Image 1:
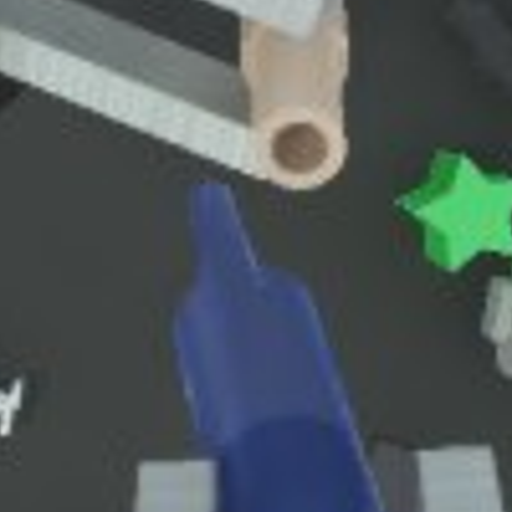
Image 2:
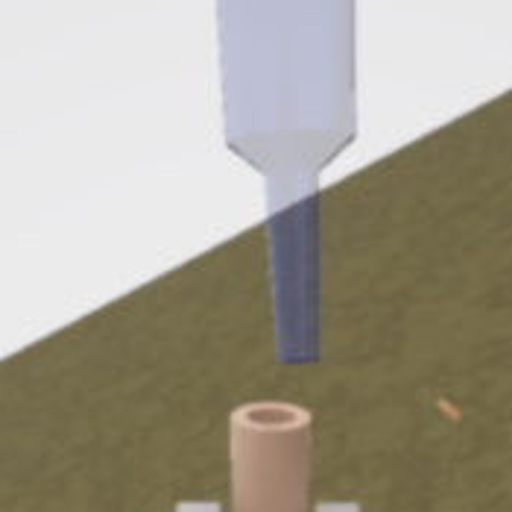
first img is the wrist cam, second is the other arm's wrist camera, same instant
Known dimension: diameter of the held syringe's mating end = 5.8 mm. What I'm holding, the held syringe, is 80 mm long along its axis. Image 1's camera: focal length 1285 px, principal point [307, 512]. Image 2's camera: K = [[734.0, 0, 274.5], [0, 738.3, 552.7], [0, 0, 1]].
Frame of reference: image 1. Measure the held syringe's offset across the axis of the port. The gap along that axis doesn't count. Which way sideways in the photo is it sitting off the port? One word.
left
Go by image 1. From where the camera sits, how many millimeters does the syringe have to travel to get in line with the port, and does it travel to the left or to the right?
9.9 mm, to the right
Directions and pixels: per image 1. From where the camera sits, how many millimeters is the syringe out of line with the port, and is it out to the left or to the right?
9.9 mm, to the left
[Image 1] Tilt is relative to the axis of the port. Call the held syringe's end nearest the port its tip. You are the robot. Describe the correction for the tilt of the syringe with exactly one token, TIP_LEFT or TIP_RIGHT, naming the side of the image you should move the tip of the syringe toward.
TIP_RIGHT
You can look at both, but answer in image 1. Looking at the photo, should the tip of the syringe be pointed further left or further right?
It should be pointed further right.
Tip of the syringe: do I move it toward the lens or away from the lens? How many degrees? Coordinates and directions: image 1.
Toward the lens, 1.5°
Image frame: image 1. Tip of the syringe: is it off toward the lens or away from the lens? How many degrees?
Away from the lens, 1.5°
